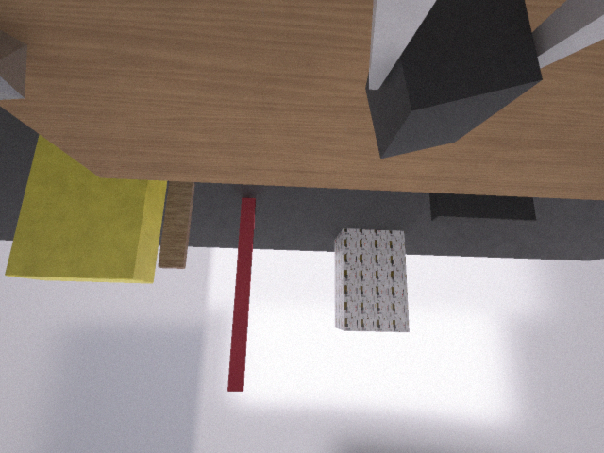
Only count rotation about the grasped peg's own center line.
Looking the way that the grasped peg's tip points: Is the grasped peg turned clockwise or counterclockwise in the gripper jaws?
Counterclockwise
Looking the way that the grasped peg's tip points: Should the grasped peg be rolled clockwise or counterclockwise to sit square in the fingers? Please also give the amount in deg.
Clockwise, 12°
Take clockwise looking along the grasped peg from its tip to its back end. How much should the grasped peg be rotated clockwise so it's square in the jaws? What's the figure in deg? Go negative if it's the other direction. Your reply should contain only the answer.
-12
